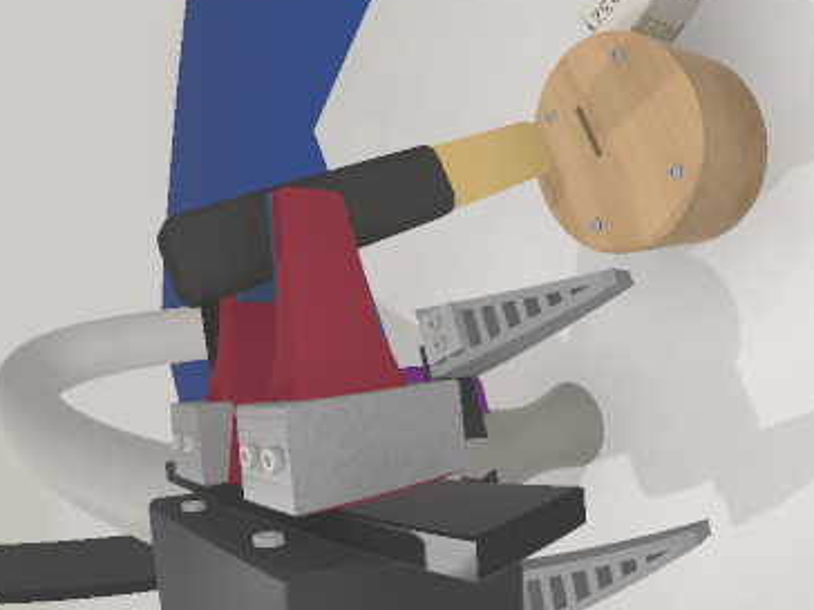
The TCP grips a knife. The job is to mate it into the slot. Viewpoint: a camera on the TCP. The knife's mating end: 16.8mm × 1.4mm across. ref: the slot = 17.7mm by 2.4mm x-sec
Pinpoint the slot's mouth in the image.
(586, 130)

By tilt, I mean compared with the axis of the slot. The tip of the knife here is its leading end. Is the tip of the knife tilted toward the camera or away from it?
away

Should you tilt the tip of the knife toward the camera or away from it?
toward

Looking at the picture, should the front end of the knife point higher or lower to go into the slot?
lower

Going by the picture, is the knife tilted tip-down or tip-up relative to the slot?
tip-up

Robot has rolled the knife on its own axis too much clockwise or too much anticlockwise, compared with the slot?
clockwise

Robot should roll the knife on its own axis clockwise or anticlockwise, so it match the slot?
anticlockwise

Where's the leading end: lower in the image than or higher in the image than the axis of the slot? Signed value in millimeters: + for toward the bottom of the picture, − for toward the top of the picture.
5

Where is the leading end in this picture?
(547, 143)

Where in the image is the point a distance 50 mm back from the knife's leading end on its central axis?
(434, 180)

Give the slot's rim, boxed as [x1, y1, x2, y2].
[573, 105, 600, 157]

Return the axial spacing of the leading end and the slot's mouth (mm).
14 mm

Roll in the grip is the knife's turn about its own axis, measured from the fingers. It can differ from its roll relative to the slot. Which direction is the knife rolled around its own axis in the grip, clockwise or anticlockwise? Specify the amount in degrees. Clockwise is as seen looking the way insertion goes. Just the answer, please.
Anticlockwise, 2.6 deg

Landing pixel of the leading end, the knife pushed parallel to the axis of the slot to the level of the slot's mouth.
(575, 145)

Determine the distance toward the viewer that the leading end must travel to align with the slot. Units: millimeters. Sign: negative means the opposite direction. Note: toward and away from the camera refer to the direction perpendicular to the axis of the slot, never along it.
5

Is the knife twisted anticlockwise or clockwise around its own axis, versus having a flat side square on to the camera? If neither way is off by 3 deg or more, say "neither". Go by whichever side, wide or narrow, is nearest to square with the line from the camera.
Anticlockwise
